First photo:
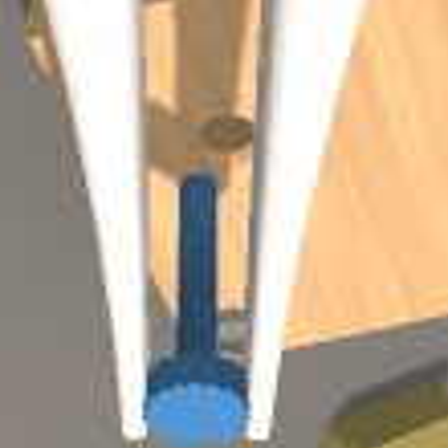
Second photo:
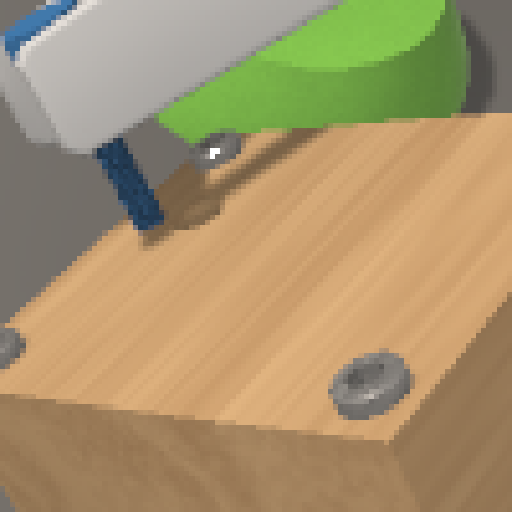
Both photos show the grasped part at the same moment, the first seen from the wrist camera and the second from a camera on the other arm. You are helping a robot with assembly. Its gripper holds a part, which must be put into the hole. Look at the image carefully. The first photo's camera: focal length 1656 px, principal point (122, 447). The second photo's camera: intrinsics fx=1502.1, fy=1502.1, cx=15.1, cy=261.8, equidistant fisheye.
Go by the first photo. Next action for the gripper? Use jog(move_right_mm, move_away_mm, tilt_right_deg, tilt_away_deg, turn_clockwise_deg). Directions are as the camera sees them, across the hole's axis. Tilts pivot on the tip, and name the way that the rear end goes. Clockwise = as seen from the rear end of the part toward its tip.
jog(3.2, -4.7, 2, 0, 0)
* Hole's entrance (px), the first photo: (229, 141)
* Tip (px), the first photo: (198, 185)
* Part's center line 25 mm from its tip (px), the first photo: (196, 389)
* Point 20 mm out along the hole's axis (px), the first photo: (238, 301)
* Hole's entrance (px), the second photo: (199, 213)
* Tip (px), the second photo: (151, 223)
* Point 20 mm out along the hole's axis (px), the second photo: (123, 66)
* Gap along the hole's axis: 1 mm
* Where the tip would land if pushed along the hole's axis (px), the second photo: (156, 232)
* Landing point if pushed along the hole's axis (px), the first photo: (198, 176)
